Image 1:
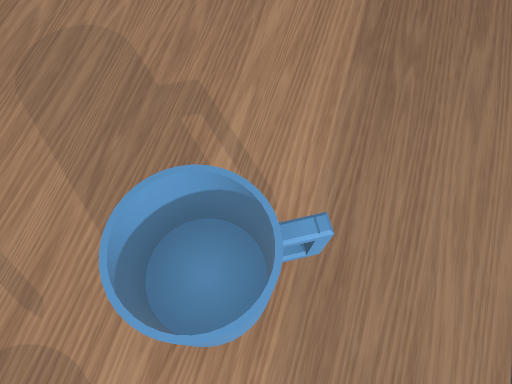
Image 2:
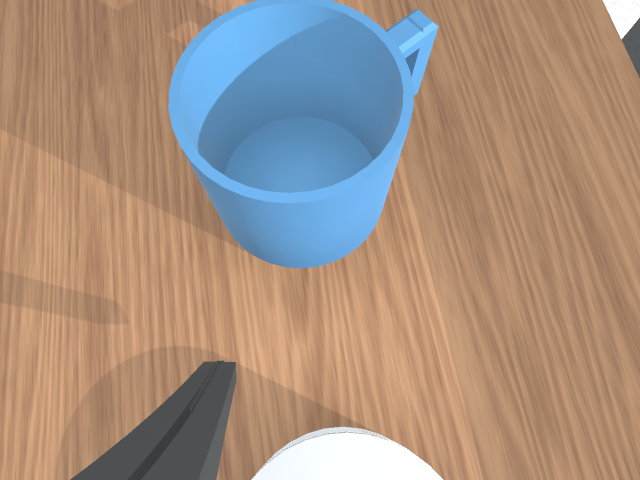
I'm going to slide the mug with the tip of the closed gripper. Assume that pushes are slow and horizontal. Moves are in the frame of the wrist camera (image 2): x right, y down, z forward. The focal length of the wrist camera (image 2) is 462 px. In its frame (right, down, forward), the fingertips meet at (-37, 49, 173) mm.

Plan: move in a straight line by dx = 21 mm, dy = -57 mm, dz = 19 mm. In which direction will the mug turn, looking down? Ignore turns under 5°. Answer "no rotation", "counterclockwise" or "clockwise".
no rotation

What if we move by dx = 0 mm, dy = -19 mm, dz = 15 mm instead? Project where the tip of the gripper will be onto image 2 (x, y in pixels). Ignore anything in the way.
(229, 313)
